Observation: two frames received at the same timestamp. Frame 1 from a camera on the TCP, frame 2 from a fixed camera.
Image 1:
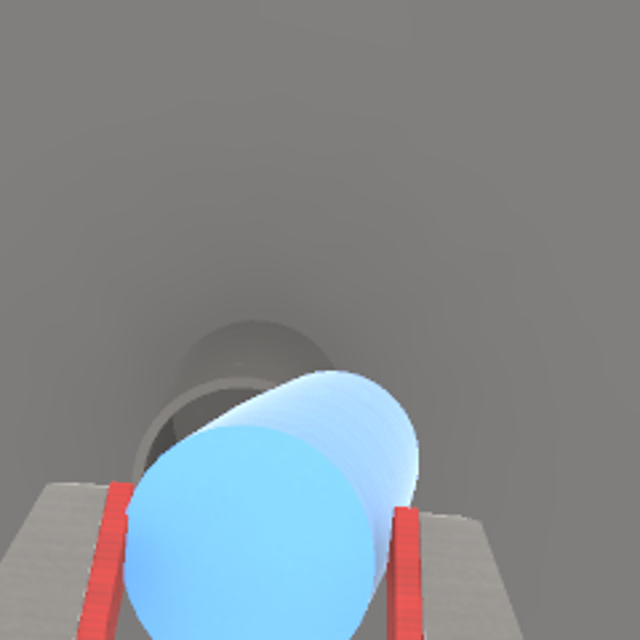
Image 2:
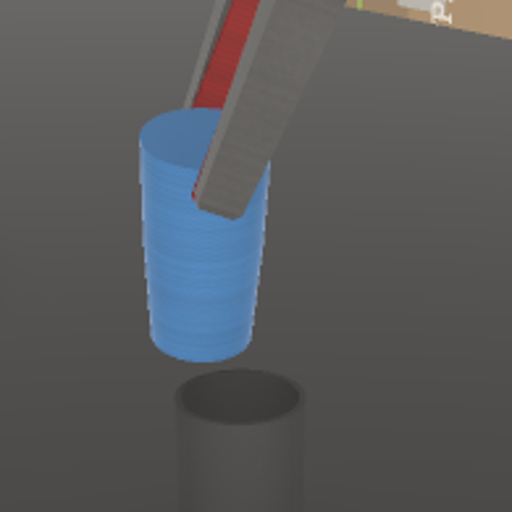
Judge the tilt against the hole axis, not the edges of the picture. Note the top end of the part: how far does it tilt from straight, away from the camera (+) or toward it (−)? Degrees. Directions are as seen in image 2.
-10.7°

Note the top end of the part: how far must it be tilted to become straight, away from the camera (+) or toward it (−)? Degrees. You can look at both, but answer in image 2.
10.7°

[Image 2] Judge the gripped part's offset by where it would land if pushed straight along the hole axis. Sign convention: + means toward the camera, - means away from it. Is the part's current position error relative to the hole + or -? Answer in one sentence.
The error is -.

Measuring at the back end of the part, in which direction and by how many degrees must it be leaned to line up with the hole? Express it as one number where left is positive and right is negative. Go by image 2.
+2.1°

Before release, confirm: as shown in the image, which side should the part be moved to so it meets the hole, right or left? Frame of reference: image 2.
Right
